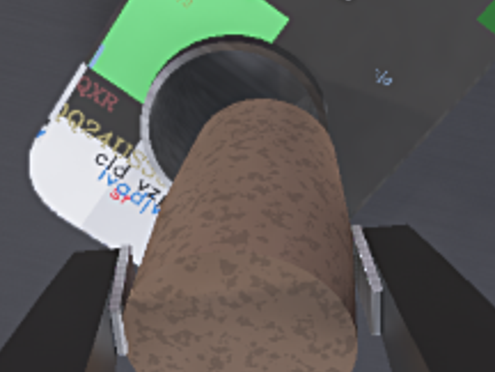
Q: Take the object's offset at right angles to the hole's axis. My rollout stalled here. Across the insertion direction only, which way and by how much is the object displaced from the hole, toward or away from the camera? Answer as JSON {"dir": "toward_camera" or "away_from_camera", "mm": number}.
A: {"dir": "toward_camera", "mm": 1.5}
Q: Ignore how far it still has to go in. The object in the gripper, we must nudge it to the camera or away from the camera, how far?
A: Away from the camera, 1.5 mm.
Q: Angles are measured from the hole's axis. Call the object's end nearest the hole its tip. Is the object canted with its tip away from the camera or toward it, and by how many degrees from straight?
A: Tip toward the camera, 6°
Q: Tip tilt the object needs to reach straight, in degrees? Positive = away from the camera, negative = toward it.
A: +6°
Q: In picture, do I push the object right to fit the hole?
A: No
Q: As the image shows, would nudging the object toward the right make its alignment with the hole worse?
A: Yes
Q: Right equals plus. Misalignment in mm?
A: 5.9 mm
